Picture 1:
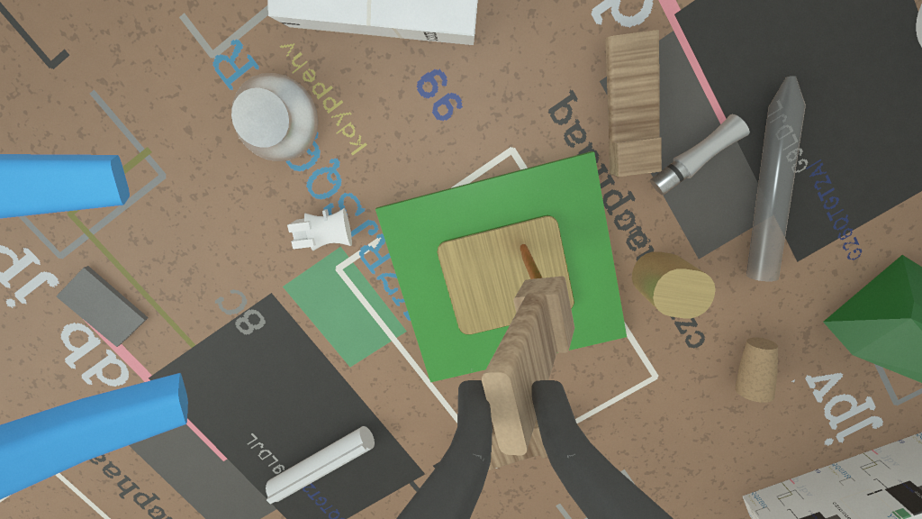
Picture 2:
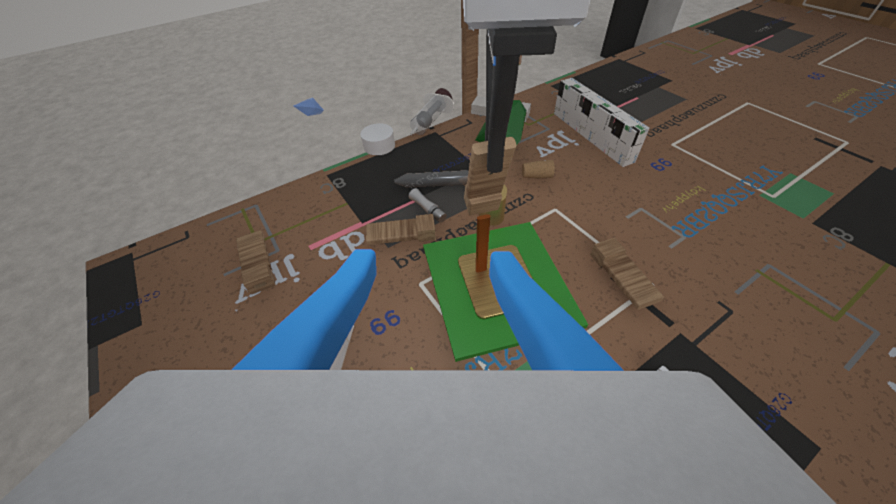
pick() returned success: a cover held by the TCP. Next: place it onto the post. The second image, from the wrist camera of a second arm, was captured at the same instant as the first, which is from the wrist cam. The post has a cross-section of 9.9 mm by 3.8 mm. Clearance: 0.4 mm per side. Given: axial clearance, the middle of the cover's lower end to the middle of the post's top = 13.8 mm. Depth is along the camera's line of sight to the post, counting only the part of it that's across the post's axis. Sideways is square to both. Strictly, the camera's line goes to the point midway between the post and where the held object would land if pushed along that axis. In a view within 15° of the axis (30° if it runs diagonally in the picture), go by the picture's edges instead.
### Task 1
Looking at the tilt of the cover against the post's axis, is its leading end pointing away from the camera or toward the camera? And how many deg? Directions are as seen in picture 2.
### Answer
away, 19°
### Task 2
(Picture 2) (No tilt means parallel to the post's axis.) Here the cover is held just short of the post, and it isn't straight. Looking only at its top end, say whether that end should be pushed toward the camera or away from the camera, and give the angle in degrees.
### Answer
Away from the camera, 19°
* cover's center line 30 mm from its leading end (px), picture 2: (486, 179)
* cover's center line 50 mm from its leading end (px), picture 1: (517, 383)
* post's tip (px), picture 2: (483, 217)
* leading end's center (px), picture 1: (549, 304)
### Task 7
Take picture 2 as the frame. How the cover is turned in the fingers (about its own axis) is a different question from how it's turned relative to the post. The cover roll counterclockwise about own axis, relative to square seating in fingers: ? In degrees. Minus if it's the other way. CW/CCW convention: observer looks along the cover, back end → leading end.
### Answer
14
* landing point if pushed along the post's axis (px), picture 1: (543, 291)
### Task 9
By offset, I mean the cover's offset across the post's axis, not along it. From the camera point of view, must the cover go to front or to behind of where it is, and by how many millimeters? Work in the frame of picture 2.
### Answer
To behind, 0.8 mm
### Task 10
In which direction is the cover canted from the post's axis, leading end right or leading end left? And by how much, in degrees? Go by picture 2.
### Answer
left, 5°
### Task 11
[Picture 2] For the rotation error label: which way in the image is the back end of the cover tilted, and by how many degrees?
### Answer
Right, 5°
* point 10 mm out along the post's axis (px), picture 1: (549, 306)
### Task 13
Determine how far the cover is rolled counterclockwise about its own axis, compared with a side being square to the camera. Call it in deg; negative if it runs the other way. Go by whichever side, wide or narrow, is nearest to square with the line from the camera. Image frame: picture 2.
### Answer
27
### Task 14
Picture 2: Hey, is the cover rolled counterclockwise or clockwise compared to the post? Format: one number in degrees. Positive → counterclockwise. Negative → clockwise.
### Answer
-1
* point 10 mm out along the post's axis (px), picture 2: (484, 206)
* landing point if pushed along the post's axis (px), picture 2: (480, 217)
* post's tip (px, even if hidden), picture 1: (544, 296)
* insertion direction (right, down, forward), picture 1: [0.00, -0.28, 0.96]
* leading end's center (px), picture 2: (481, 203)
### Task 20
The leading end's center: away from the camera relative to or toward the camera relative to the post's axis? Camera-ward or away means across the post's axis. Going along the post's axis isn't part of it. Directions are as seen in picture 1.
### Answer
toward
